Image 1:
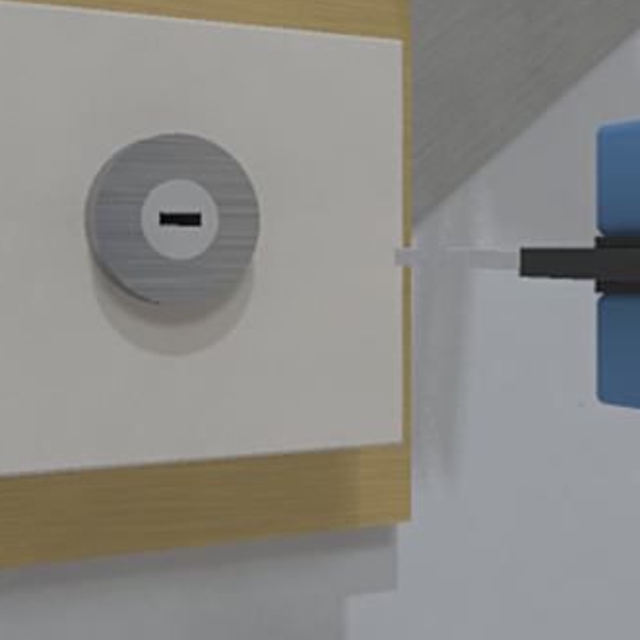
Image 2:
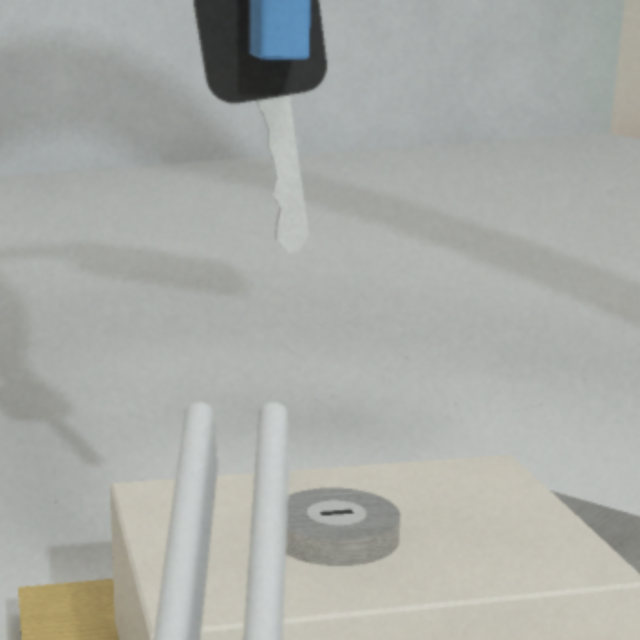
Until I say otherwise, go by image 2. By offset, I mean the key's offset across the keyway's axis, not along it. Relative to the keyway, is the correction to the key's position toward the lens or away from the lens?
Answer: Toward the lens

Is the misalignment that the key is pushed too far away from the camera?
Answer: Yes

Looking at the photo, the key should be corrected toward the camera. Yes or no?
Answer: Yes

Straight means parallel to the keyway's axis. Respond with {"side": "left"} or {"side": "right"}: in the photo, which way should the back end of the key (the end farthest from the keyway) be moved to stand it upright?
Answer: {"side": "right"}

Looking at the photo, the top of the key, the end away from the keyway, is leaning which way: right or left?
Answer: left

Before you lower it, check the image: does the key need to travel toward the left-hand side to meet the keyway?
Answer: No
